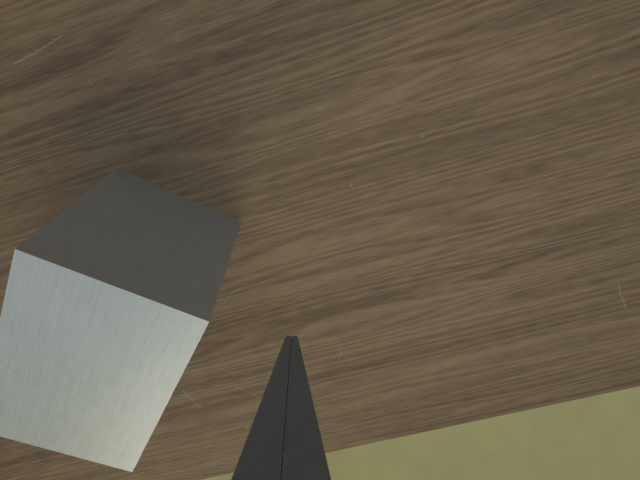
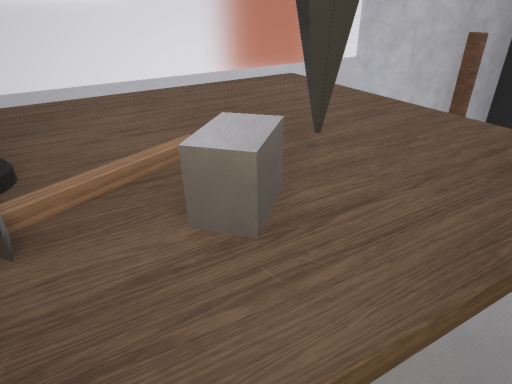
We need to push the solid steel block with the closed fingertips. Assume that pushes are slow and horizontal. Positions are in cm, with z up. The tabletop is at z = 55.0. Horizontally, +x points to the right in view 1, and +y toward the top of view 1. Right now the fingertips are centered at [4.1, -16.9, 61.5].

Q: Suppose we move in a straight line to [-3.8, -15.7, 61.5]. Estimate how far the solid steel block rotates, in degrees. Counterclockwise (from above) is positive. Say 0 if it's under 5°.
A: 37
